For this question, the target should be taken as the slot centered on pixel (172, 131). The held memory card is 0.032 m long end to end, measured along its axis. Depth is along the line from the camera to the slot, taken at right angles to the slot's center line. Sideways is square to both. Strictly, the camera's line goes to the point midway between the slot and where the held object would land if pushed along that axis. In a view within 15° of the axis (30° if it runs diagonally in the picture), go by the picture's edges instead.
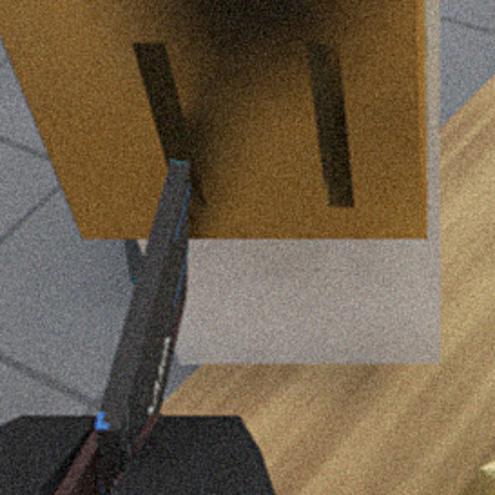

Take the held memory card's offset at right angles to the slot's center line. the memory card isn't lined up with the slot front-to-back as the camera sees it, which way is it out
back, away from the camera

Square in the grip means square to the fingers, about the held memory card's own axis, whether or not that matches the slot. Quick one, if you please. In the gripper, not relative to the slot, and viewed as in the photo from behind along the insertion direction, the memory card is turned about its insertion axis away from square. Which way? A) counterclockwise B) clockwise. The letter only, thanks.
B

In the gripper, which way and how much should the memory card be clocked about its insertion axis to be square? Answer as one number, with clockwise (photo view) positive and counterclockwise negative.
-11°

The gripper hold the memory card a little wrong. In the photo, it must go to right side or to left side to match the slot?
Left side

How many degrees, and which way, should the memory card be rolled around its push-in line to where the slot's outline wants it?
11° counterclockwise.

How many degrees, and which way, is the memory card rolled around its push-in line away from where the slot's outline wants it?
11° clockwise.
